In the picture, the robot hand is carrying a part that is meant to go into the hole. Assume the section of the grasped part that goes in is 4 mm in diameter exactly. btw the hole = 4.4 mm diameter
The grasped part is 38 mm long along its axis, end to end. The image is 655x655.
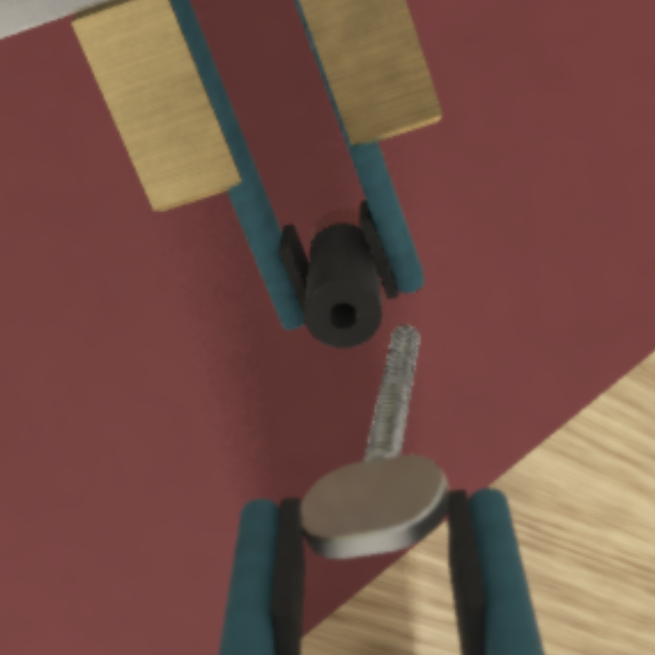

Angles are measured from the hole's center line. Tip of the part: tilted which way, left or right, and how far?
10° to the right
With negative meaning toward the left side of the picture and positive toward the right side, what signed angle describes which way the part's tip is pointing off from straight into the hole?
+10°
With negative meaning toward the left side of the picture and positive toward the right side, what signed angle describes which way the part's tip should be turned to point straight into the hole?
-10°
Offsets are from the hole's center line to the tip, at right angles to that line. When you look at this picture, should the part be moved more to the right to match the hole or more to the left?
left
